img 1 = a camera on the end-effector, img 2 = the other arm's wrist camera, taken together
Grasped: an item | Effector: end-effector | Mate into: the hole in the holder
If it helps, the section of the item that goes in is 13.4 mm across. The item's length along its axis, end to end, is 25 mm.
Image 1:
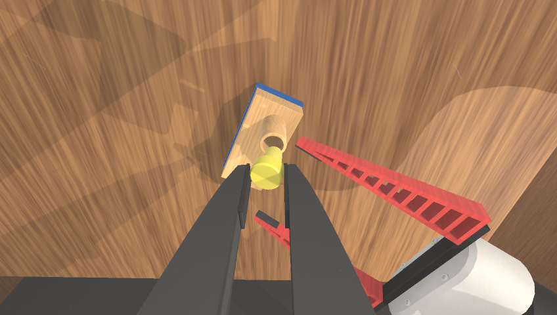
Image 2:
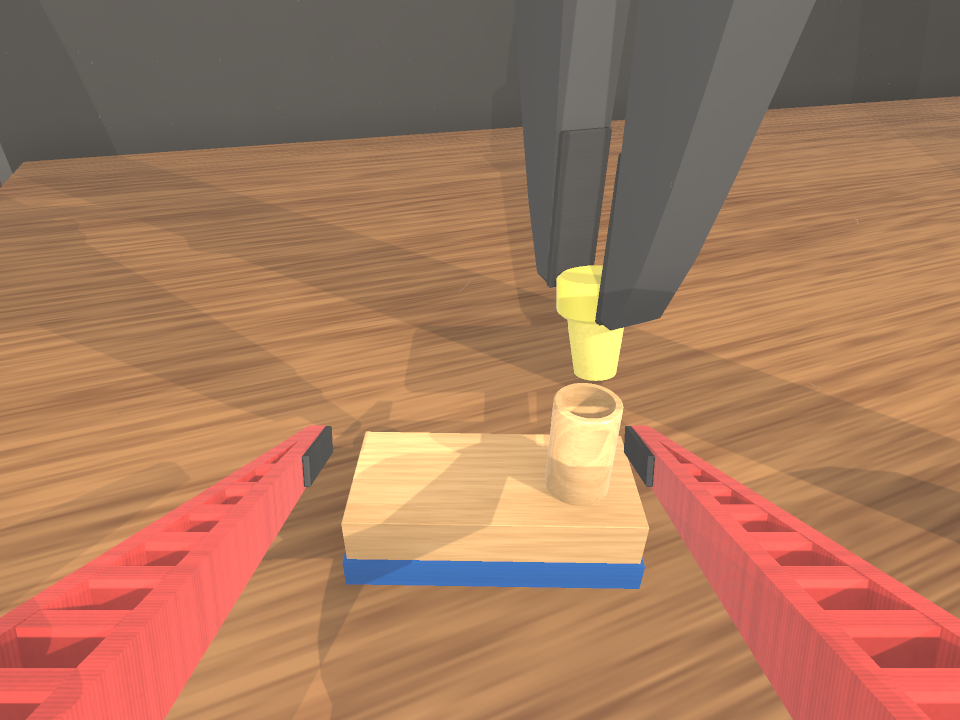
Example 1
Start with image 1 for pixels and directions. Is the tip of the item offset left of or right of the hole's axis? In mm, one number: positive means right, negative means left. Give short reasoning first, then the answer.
Tip at (274, 153), hole at (273, 145)
Gap along the axis ≈ 10.0 mm
Pushed straight in, it lands at (274, 145)
Its miss has a component of 1.4 px right
Scale that way ≈ 1.5 px/mm
Offset = 1.4 / 1.5 = 0.9 mm
Answer: 0.9

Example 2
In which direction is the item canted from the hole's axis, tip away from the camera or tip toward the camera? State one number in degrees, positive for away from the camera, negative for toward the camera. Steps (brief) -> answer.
Tip at (274, 153)
20 mm back along its center line: (267, 172)
If it were straight, that would be at (273, 172)
The difference has a component of 0.4 px away from the camera
At about 1.4 px/mm, that's 0.4 / 1.4 = 0.3 mm
Its back end leans asin(0.3 / 20) = 1° that way, so its tip points toward the camera
Answer: -1

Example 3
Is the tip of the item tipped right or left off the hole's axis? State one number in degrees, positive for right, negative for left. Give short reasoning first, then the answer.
Tip at (274, 153)
20 mm back along its center line: (267, 172)
If it were straight, that would be at (273, 172)
The difference has a component of 6.4 px left
At about 1.76 px/mm, that's 6.4 / 1.76 = 3.6 mm
Its back end leans asin(3.6 / 20) = 10° that way, so its tip points right
Answer: 10
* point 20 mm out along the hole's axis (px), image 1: (272, 162)
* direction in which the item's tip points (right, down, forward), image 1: [0.18, -0.55, 0.81]
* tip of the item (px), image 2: (594, 371)
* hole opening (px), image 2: (588, 401)
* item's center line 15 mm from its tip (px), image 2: (595, 315)
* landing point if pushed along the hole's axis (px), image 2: (590, 403)
